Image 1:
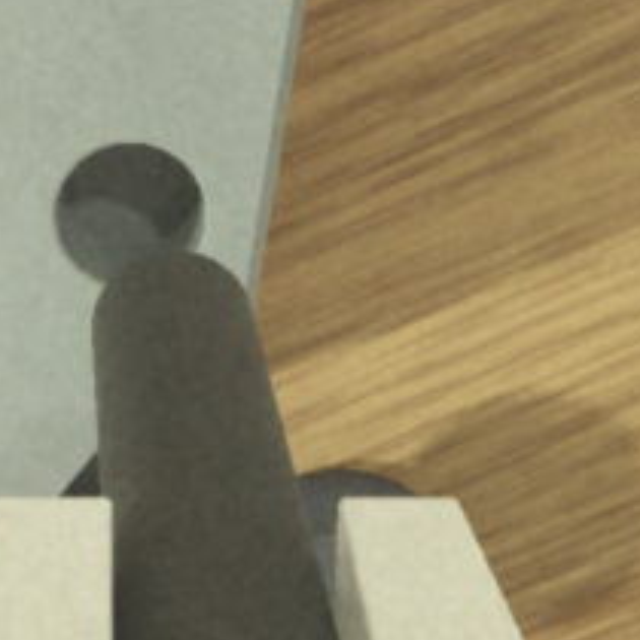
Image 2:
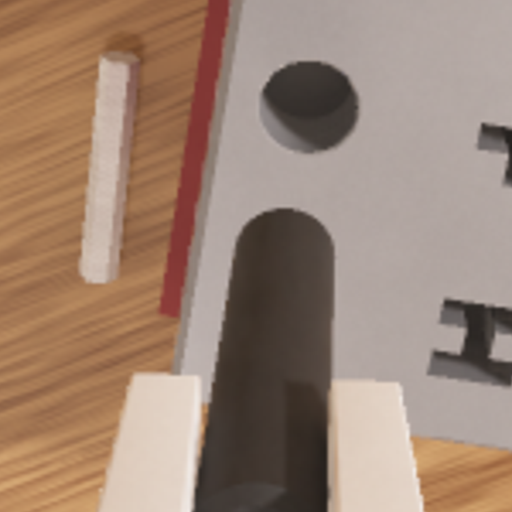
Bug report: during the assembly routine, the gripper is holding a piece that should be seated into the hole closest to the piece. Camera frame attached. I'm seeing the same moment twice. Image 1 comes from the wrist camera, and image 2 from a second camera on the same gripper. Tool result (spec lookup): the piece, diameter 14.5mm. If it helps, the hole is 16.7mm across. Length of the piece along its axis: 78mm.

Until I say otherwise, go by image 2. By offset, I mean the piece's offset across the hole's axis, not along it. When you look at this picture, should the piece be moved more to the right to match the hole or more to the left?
right

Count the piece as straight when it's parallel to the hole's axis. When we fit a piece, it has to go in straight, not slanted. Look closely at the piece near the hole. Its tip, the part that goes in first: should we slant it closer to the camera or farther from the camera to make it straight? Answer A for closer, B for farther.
A

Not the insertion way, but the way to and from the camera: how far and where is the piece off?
3.7 mm too far from the camera

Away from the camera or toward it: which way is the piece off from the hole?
away

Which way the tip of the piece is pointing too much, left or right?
It points too much to the right.

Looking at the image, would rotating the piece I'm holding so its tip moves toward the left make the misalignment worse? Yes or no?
No

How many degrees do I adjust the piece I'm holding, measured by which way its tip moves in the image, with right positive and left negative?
-2°
